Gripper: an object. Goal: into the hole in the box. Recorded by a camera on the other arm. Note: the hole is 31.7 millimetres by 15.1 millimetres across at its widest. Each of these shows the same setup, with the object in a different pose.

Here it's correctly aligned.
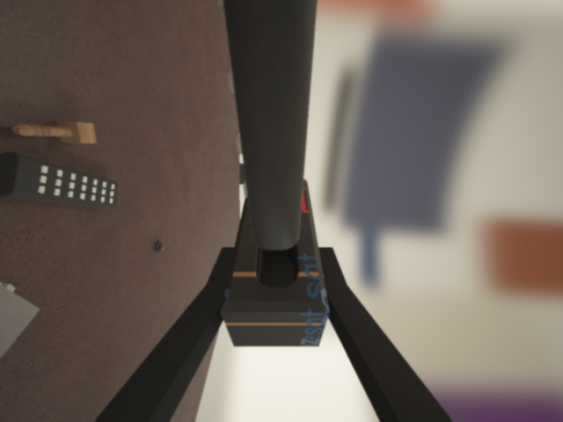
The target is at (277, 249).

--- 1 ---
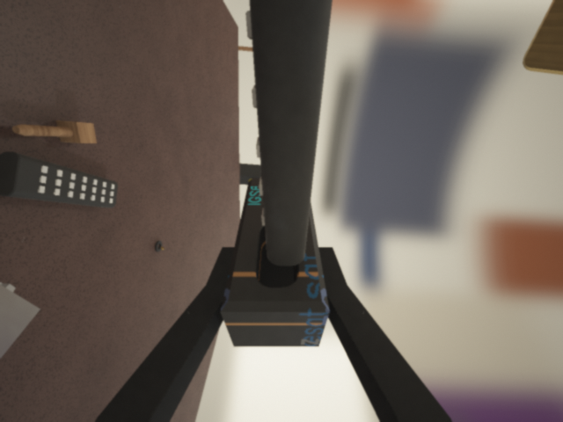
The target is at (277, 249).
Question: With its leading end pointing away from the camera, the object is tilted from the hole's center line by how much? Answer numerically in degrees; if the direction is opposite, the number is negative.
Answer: 0

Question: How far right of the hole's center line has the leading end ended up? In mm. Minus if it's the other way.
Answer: 3.2

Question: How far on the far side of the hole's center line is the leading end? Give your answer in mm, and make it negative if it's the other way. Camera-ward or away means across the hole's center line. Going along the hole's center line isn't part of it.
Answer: 6.0

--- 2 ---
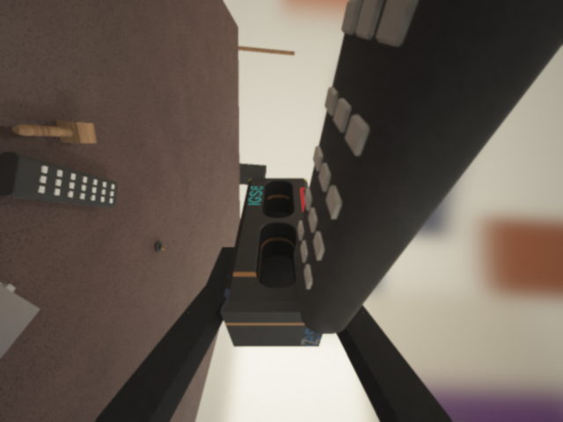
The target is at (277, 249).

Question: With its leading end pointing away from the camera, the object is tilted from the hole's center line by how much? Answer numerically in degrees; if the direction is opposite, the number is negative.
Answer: 1

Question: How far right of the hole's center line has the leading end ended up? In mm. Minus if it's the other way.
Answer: 15.1

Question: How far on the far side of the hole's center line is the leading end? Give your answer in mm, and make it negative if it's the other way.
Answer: -14.5

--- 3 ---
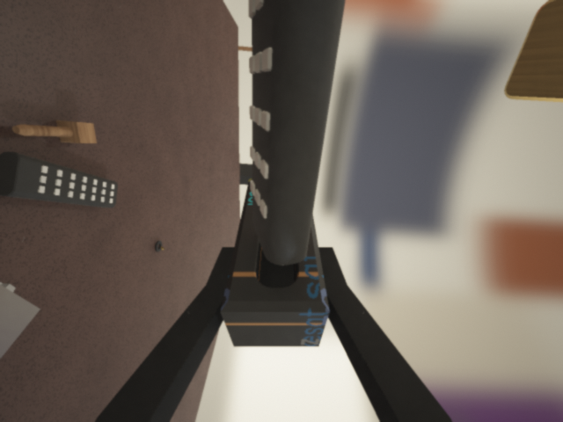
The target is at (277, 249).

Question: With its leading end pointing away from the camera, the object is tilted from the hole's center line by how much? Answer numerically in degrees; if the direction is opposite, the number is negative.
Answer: -10

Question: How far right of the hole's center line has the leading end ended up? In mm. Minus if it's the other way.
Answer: 0.0

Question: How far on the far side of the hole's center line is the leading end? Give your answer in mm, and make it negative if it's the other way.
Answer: 0.1
